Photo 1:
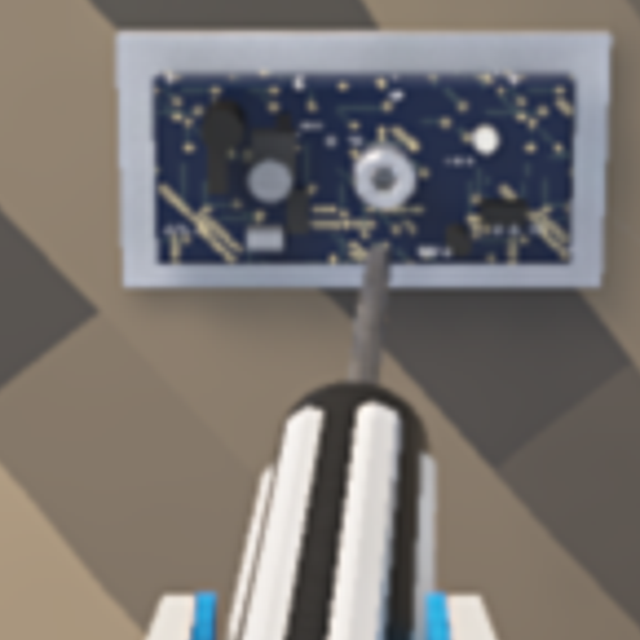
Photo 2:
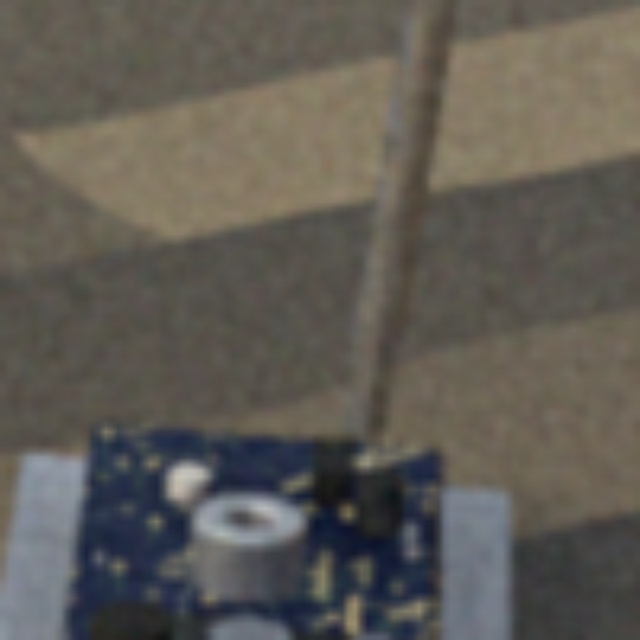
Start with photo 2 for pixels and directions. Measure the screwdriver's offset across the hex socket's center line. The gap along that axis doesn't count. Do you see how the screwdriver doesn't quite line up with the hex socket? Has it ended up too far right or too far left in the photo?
It's ended up too far right.
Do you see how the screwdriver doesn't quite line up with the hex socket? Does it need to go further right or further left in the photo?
It needs to go further left.
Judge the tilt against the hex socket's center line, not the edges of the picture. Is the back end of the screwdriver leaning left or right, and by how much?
Right, 3.4°
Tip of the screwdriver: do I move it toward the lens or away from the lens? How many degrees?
Toward the lens, 4.8°
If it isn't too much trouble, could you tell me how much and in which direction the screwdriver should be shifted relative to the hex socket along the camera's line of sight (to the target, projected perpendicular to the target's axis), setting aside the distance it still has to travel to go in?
1.3 mm away from the camera
